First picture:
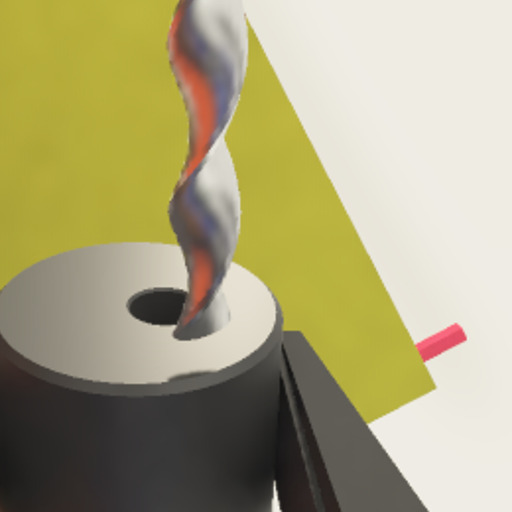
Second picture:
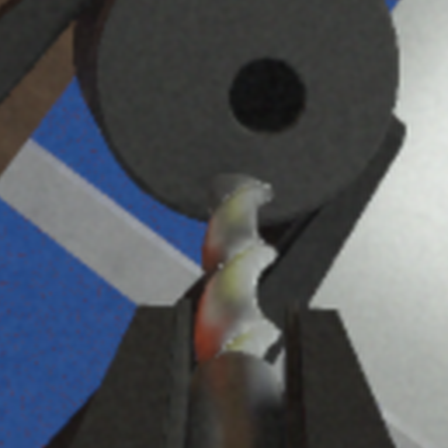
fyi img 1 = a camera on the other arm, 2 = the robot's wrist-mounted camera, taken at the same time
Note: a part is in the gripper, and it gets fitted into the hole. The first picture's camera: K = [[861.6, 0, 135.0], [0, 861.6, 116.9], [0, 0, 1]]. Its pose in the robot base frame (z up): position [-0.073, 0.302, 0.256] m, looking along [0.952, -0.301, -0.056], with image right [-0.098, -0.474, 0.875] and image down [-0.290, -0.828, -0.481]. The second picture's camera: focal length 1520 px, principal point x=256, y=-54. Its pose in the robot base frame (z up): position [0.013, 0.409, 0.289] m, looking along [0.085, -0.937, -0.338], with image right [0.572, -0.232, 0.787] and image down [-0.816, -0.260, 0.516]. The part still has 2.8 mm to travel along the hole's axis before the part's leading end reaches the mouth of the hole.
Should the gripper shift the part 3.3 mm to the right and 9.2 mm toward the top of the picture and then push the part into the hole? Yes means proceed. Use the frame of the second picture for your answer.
No. Tilt the part's tail end 9° to the right and 9° toward the top of the picture, pivoting on its leading end. Then make that move, and guide it straight in.
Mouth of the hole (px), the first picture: x=164, y=305
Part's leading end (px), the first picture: x=202, y=325
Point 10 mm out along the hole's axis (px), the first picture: x=165, y=225
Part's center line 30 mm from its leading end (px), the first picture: x=206, y=64
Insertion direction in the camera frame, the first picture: [0.00, 0.96, 0.29]
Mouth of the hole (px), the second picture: x=266, y=97
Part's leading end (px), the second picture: x=240, y=188
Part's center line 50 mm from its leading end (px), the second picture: x=235, y=415
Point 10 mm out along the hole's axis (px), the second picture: x=284, y=108
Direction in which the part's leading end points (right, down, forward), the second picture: [0.00, -0.17, 0.99]
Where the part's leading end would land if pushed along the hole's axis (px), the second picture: x=235, y=184
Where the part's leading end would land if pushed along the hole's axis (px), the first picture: x=201, y=349
